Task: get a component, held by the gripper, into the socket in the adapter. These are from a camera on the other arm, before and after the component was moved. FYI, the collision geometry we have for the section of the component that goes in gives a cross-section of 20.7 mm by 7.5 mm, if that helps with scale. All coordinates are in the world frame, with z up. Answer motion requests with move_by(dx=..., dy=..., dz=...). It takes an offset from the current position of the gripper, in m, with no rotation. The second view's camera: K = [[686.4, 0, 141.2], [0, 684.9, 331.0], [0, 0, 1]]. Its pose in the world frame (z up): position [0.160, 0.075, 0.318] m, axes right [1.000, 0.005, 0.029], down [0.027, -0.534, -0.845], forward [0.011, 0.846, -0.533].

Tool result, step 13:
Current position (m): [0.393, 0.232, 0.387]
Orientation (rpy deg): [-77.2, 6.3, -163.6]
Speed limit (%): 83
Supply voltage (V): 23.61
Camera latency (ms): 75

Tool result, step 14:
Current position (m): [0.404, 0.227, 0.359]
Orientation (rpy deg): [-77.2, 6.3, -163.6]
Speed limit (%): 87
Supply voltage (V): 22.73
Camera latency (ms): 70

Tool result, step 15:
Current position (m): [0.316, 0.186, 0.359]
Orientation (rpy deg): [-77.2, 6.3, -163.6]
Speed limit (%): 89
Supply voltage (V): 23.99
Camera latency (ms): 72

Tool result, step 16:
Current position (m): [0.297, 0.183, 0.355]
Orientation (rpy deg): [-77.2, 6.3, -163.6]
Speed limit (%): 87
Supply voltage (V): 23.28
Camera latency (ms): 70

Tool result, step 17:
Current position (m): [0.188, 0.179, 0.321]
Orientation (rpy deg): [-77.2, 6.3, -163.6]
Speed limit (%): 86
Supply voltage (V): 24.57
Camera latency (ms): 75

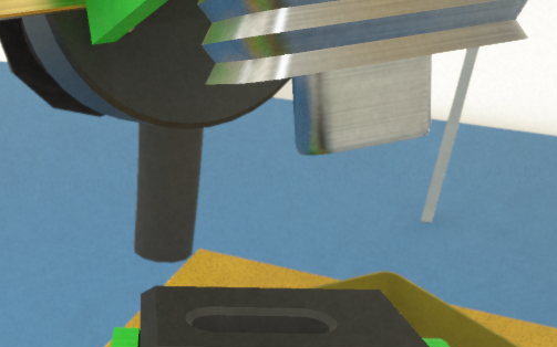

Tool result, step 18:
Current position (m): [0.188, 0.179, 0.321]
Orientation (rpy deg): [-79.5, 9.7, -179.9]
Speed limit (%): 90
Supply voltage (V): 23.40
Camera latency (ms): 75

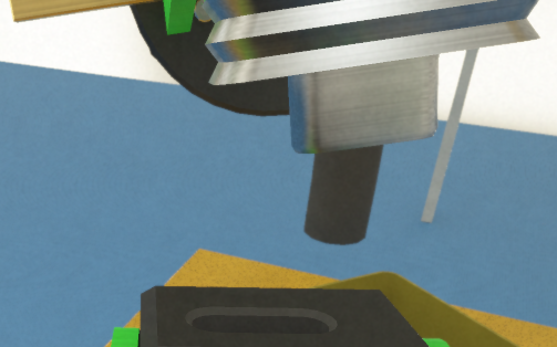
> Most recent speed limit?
90%
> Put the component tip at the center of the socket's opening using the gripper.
move_by(dx=-0.014, dy=-0.011, dz=-0.024)
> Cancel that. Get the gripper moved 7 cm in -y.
move_by(dx=0.000, dy=-0.070, dz=0.000)
